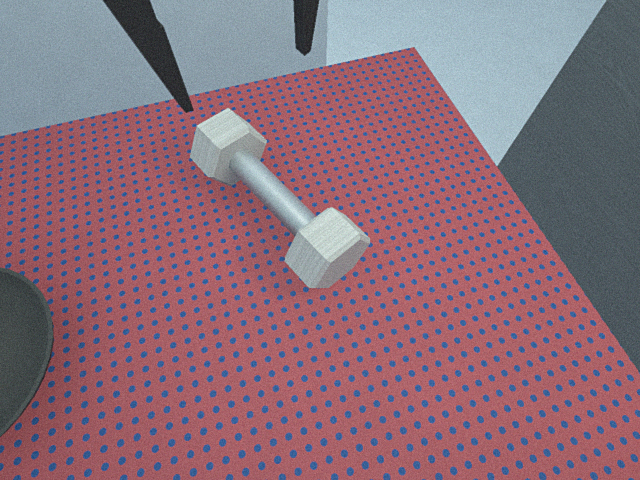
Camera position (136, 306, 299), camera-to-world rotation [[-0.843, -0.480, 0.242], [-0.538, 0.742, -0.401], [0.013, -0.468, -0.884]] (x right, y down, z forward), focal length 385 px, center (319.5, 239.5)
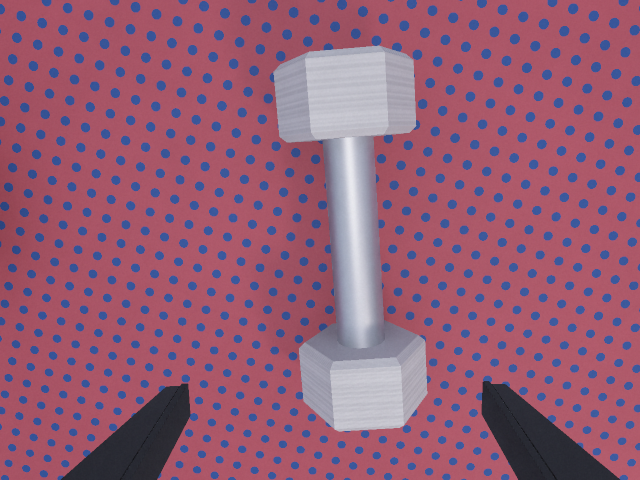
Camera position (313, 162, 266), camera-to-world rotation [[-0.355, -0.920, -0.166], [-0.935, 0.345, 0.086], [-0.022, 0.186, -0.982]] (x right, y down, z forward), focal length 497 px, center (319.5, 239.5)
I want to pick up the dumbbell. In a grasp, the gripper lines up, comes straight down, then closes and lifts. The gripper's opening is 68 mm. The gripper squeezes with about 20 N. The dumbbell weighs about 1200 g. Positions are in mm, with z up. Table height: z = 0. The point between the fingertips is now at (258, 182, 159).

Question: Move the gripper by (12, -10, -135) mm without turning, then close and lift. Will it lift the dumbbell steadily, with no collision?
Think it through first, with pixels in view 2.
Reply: Open fingertips: (273, 236) and (411, 234)
Their height above the table: 24 mm
Way in: clear.
The fingers overlap it by 16 mm from their tips.
Width at the pads: 24 mm
Once gripped, the pads press on it head-on.
Weight: about 1200 g
Center of mass: (354, 242), 3 mm horizontally from the middle of where it's gripped
The pads can hold that.
Answer: Yes.
